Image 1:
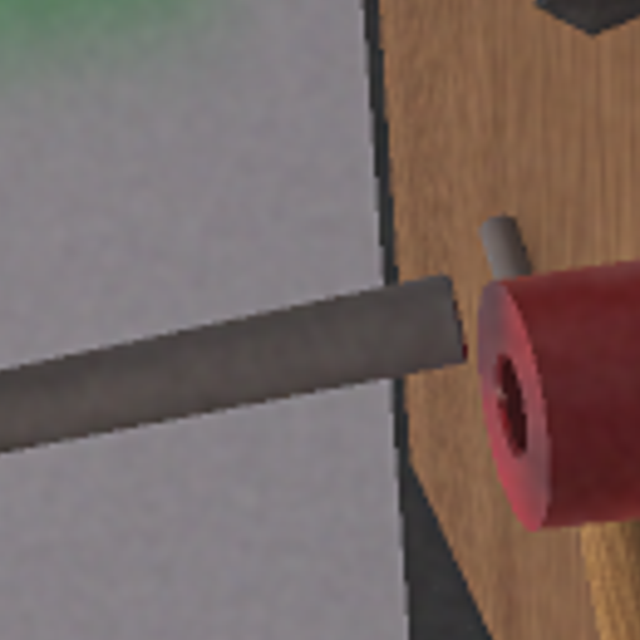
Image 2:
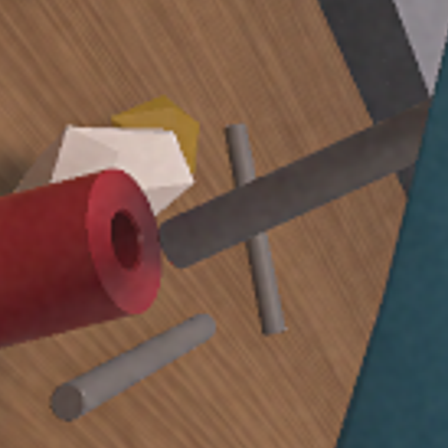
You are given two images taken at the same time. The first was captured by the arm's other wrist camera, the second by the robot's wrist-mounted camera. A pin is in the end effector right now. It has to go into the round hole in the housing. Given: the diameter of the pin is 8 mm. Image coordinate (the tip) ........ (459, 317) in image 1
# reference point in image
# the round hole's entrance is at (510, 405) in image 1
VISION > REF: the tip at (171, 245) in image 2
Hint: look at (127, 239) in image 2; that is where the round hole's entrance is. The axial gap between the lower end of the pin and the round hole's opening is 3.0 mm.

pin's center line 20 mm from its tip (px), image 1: (223, 365)
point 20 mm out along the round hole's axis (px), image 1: (267, 436)
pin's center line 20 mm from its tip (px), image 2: (289, 192)
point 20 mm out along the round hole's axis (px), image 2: (258, 206)
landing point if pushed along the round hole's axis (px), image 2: (153, 250)
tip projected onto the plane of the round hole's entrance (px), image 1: (496, 312)
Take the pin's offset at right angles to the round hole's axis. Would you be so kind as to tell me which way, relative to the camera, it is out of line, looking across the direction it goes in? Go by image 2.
Away from the camera
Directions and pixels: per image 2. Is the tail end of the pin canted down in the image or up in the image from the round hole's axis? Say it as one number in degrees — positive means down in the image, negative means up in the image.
-10
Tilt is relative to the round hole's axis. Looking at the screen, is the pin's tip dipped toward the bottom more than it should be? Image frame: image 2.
Yes
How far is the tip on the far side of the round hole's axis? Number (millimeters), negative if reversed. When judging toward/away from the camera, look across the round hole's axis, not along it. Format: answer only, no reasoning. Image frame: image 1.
-0.2
